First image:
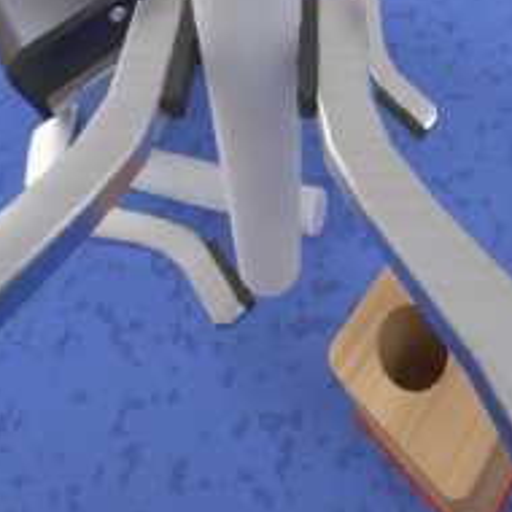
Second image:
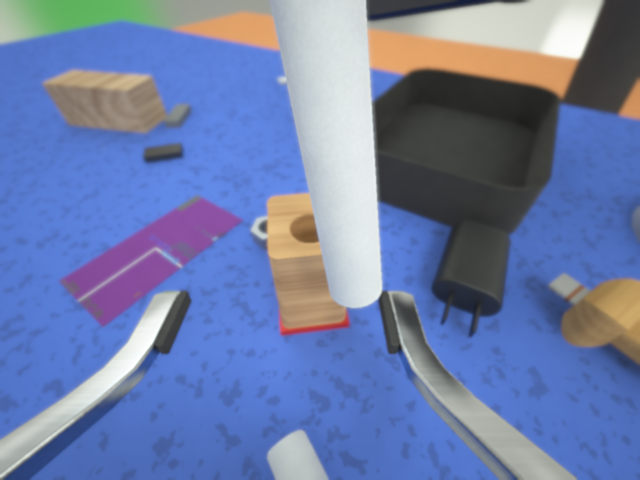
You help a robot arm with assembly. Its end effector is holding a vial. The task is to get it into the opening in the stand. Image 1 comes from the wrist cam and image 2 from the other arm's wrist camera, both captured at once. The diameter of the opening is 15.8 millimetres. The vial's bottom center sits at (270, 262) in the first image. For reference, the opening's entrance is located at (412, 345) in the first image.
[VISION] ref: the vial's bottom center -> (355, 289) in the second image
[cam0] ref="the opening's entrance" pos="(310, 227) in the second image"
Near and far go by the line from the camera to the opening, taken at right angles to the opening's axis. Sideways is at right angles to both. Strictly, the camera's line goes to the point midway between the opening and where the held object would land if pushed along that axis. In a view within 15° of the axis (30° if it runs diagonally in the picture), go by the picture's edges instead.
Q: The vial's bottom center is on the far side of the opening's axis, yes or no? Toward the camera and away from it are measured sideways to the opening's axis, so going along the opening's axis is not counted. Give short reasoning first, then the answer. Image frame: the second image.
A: The second image: bottom at (355, 289), opening at (310, 227)
The first image: bottom at (270, 262), opening at (412, 345)
Let g be the gap along the axis, d the offset away from the second image's camera, and s the offset to the right in the second image
s ≈ 15.7 mm
In the second image it looks -18.7 mm out along the axis: 0.72 g + 0.69 d - 0.07 s = -18.7
In the first image it looks 26.6 mm out along the axis: 0.29 g - 0.91 d - 0.31 s = 26.6
Solving: g = 6.7 mm, d = -32.5 mm
So: No
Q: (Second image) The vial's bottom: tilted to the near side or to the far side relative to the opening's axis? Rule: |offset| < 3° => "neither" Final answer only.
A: Near side
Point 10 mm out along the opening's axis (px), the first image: (406, 329)
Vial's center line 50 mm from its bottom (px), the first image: (261, 160)
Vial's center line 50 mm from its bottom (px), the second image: (331, 109)
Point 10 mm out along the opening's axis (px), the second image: (309, 207)
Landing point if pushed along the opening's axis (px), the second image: (353, 302)
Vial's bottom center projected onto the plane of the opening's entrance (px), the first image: (277, 273)
